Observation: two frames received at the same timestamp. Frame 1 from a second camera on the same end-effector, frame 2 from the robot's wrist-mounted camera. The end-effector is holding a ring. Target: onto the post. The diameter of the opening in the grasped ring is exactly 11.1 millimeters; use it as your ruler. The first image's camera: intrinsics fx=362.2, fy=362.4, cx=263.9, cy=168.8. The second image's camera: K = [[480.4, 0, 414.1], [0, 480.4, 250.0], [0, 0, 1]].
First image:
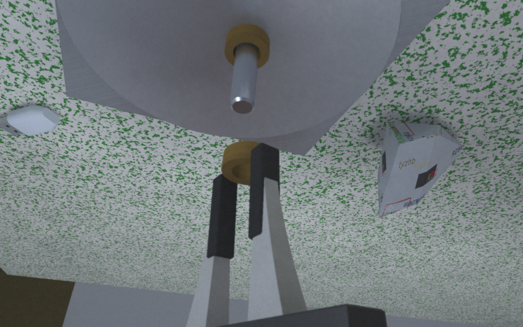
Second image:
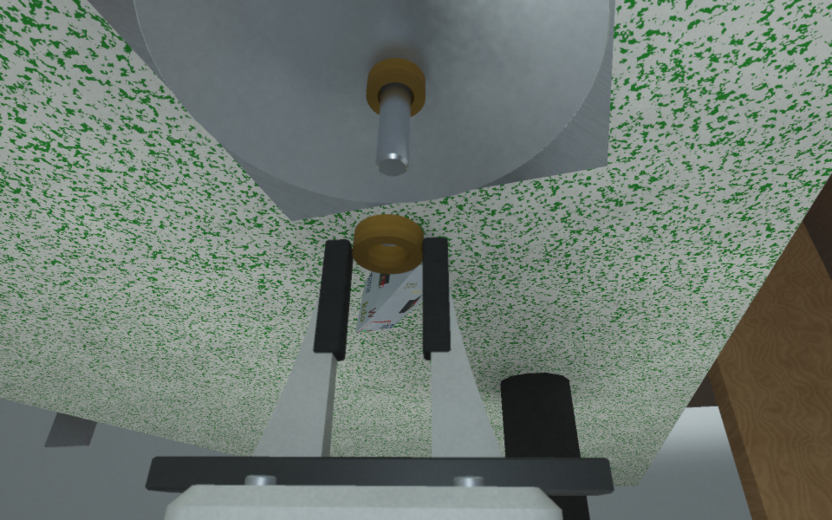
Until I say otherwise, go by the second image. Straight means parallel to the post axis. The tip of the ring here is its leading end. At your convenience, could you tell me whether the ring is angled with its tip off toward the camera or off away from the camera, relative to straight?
Away
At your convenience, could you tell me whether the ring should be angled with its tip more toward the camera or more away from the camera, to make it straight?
Toward
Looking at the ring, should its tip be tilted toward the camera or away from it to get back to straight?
toward
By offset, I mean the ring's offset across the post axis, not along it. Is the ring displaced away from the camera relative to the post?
Yes
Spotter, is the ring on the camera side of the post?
No
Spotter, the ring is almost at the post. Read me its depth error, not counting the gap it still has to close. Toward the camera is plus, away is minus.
-4.8 mm
